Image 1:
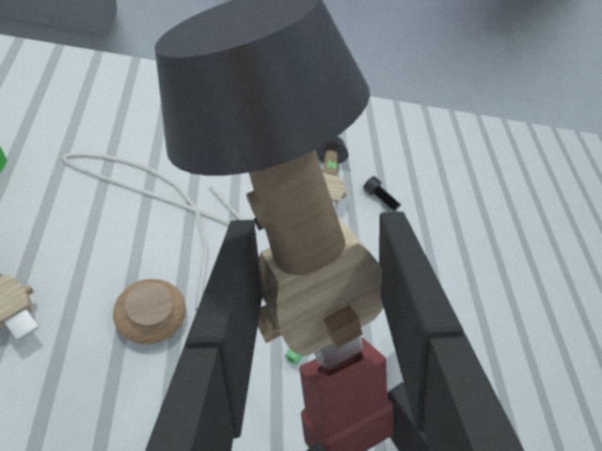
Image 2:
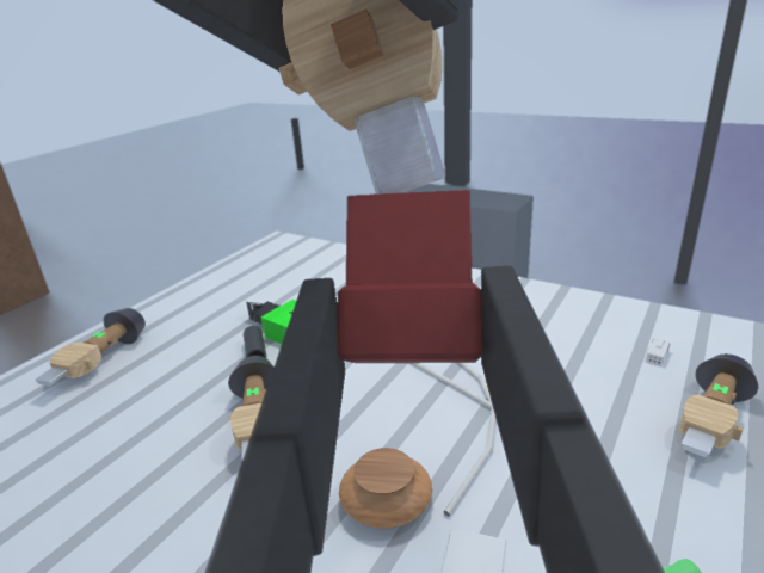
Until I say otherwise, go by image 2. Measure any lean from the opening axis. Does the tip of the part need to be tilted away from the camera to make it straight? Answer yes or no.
no
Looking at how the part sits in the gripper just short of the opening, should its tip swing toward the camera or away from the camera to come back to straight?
Its tip should swing 11° toward the camera.
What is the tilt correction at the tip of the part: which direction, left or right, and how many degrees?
Left, 16°
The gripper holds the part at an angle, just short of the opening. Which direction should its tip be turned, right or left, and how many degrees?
Left, 16 degrees
